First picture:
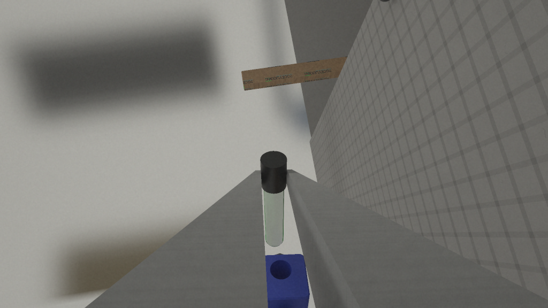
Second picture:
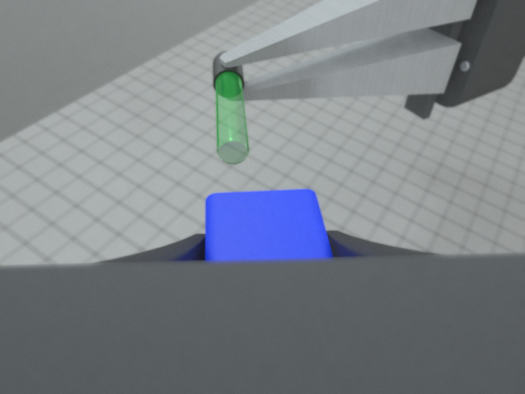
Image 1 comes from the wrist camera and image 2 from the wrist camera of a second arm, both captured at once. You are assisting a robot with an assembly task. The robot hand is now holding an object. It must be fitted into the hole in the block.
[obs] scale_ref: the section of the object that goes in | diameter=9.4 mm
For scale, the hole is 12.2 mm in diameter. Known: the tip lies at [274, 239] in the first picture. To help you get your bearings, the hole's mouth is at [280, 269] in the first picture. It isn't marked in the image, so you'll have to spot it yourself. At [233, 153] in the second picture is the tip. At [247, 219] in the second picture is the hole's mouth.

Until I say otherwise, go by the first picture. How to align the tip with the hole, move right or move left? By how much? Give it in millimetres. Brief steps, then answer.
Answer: Tip at [274, 239], hole at [280, 269]
Gap along the axis ≈ 23.6 mm
Pushed straight in, it lands at [274, 265]
Its miss has a component of 6.8 px left
Scale that way ≈ 1.77 px/mm
Offset = 6.8 / 1.77 = 3.8 mm
=> 3.8 mm right
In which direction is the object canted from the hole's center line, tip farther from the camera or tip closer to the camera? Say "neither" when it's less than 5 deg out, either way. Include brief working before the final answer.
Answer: Tip at [274, 239]
50 mm back along its center line: [273, 167]
If it were straight, that would be at [275, 167]
The difference has a component of 0.4 px closer to the camera
At about 1.52 px/mm, that's 0.4 / 1.52 = 0.3 mm
Its rear end leans asin(0.3 / 50) = 0° that way
=> neither
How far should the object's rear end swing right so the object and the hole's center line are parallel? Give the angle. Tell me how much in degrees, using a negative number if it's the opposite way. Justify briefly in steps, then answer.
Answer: Tip at [274, 239]
50 mm back along its center line: [273, 167]
If it were straight, that would be at [275, 167]
The difference has a component of 1.8 px left
At about 2.32 px/mm, that's 1.8 / 2.32 = 0.8 mm
Its rear end leans asin(0.8 / 50) = 1° that way, so its tip points right
=> 1
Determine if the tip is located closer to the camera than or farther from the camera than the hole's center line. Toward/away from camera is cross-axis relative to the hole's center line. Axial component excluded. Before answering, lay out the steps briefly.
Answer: The first picture: tip at [274, 239], hole at [280, 269]
The second picture: tip at [233, 153], hole at [247, 219]
Let g be the gap along the axis, d the offset away from the first picture's camera, and s the offset to the right in the first picture
s ≈ -3.8 mm
In the first picture it looks 14.4 mm out along the axis: 0.54 g + 0.84 d + 0.02 s = 14.4
In the second picture it looks 19.7 mm out along the axis: 0.72 g - 0.01 d - 0.69 s = 19.7
Solving: g = 23.7 mm, d = 2.0 mm
=> Farther
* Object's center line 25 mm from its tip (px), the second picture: [230, 106]
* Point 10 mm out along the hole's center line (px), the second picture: [244, 193]
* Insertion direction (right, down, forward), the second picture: [0.09, 0.68, -0.72]
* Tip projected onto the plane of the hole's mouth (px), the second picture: [237, 210]
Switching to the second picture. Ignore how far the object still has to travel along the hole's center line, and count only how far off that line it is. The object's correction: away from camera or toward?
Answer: Away from the camera.
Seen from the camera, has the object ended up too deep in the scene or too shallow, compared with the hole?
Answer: Too shallow
